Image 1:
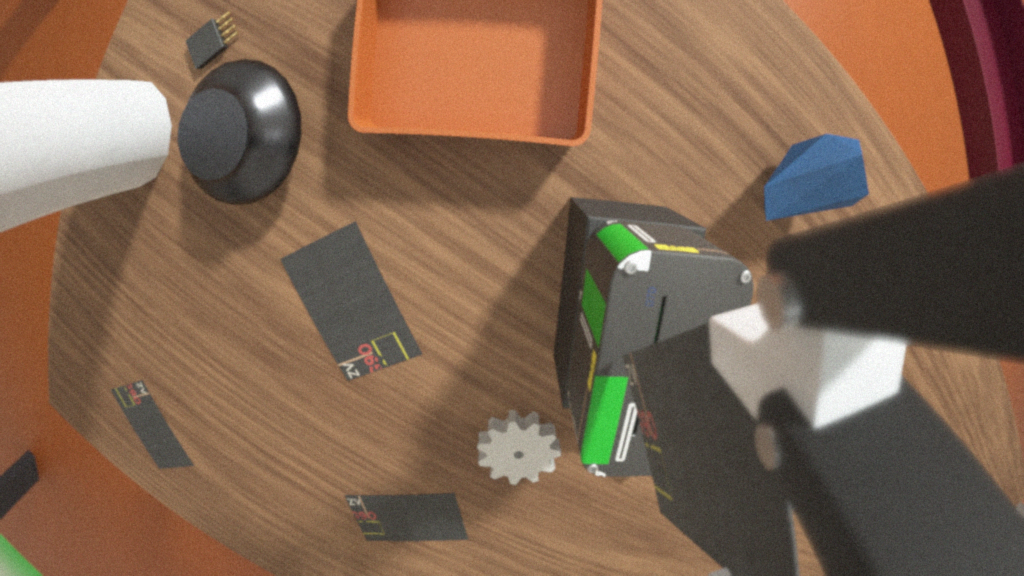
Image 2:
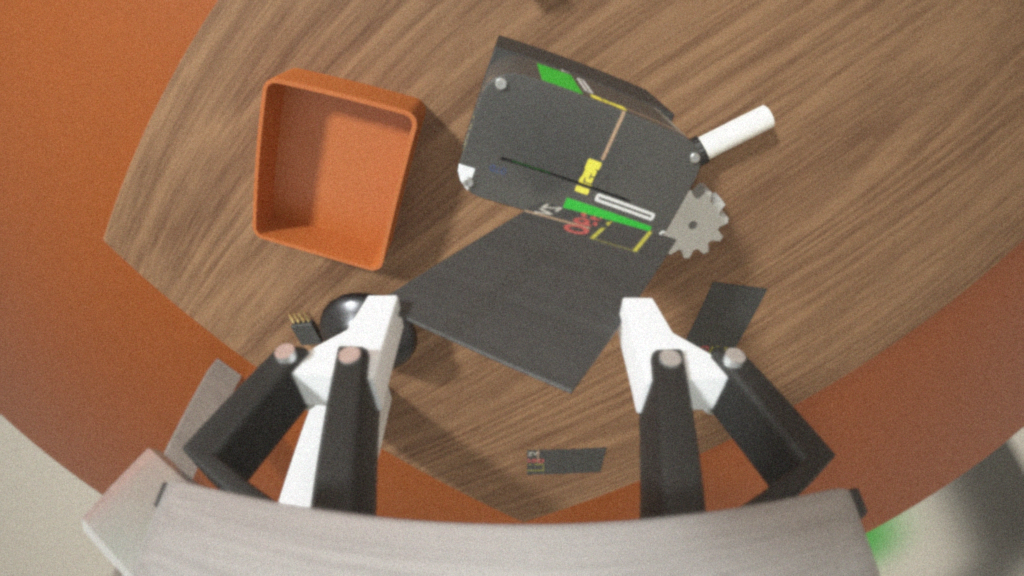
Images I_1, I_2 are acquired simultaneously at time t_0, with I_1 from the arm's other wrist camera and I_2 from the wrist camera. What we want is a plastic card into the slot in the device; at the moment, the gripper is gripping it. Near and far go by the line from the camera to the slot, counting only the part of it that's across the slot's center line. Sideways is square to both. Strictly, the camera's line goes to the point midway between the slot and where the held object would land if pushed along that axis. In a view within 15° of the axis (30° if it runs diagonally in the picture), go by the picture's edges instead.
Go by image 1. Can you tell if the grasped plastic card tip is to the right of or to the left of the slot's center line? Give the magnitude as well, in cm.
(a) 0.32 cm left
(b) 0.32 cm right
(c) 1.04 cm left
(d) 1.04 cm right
c

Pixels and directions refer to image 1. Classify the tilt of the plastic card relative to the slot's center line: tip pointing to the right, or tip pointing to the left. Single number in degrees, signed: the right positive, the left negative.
-13

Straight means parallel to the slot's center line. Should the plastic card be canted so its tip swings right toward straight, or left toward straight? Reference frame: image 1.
Right

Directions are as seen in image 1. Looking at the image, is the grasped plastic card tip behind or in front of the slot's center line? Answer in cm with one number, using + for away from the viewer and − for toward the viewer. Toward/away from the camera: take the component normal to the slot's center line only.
1.02

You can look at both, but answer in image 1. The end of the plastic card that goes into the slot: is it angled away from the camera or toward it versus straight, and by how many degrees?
Away from the camera, 30°

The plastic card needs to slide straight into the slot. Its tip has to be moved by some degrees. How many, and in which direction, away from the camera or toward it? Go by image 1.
30 degrees, toward the camera.

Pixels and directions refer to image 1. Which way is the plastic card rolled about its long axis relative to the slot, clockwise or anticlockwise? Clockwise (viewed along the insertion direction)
anticlockwise
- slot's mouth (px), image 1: (649, 371)
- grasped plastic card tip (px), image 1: (643, 435)
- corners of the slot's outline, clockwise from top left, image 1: (662, 299), (666, 299), (635, 433), (632, 433)
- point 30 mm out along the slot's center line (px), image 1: (676, 423)
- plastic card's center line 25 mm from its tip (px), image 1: (666, 444)
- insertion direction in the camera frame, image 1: [0.01, -0.34, 0.94]
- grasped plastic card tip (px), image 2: (605, 219)
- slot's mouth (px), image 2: (568, 180)
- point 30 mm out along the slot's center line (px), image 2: (578, 217)
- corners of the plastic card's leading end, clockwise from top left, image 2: (543, 202), (672, 237), (672, 240), (543, 204)
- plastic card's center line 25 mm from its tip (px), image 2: (577, 244)
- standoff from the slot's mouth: 1.71 cm
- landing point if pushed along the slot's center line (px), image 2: (598, 198)
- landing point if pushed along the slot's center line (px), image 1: (631, 406)
